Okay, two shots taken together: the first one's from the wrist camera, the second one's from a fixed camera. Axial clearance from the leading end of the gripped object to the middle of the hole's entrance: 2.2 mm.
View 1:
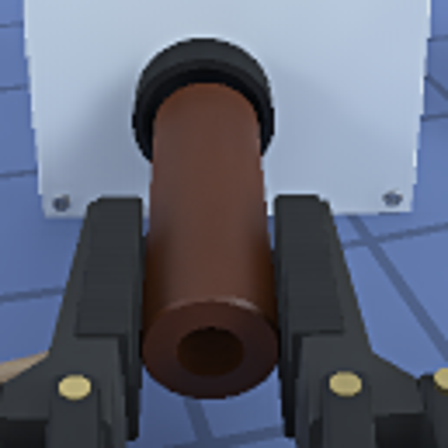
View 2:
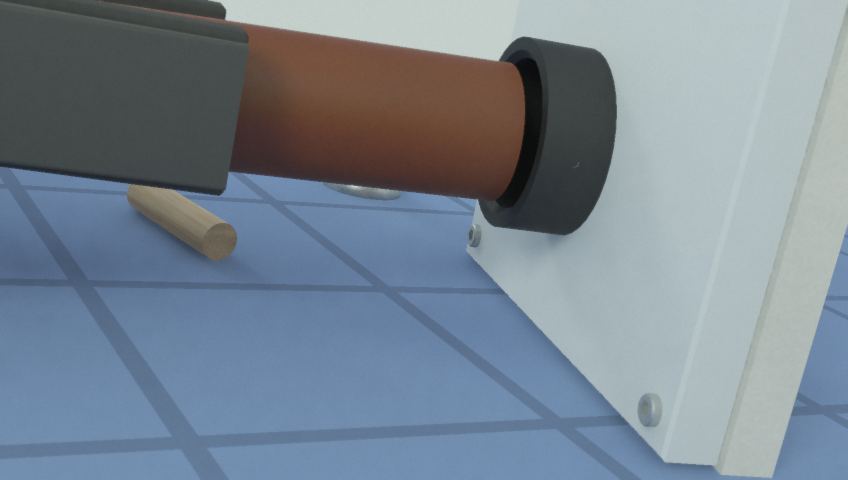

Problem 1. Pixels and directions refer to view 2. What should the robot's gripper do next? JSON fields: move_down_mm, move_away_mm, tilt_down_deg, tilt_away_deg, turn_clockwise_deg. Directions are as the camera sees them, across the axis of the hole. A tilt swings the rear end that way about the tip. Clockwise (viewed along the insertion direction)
{"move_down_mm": -0.2, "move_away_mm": 0.6, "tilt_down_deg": -1, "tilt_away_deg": 0, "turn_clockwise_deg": 0}

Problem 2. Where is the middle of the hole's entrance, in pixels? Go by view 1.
(203, 124)

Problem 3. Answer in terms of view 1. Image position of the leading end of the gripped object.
(206, 129)

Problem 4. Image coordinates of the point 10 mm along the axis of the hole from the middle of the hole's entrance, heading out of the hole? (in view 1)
(203, 144)

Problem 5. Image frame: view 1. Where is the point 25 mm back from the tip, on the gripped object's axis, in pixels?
(207, 187)

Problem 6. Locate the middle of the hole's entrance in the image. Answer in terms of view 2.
(508, 132)

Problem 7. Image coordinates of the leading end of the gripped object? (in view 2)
(497, 132)

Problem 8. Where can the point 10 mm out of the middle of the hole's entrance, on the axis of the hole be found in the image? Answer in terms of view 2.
(455, 124)

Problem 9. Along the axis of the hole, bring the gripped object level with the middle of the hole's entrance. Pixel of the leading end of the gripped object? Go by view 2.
(509, 133)

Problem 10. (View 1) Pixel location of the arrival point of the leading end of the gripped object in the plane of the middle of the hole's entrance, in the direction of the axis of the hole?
(206, 124)

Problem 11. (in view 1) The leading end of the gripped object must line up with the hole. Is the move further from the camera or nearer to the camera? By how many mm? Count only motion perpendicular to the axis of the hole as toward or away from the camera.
0.2 mm nearer

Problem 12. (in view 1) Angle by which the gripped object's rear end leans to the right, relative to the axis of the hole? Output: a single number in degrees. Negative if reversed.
0.2
